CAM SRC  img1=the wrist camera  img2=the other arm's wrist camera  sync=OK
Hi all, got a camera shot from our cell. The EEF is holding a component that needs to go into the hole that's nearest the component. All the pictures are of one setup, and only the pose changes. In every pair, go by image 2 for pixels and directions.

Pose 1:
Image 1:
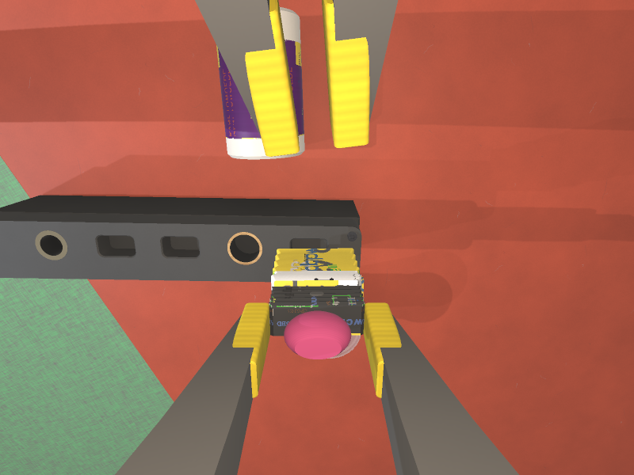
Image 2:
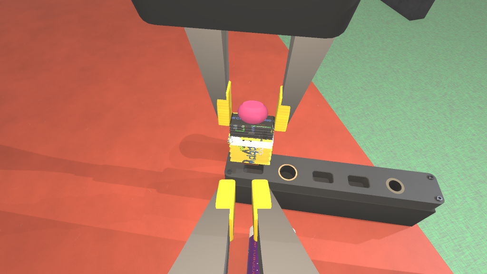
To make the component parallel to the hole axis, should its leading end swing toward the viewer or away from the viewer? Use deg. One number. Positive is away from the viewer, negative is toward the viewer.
1
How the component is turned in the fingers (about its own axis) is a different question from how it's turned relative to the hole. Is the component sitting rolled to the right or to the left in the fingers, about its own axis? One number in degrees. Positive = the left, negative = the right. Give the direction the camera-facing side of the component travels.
0
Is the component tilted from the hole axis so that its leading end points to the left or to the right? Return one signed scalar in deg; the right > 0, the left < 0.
1
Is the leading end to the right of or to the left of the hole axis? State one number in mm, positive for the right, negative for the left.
-3
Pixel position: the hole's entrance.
(253, 167)

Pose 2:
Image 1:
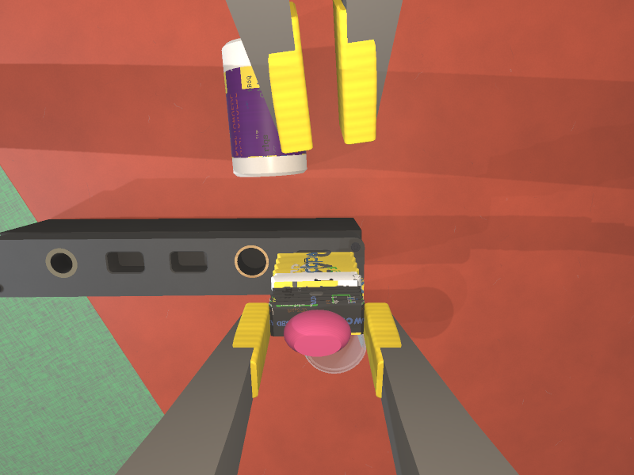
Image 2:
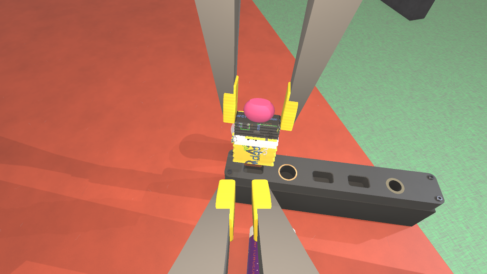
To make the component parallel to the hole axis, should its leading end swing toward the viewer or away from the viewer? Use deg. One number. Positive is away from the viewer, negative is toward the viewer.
4
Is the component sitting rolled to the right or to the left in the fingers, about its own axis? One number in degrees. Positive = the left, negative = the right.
-1
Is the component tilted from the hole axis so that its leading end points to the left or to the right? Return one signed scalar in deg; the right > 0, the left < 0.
-1
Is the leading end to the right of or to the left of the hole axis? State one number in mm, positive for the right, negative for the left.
-1
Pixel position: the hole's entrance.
(253, 167)
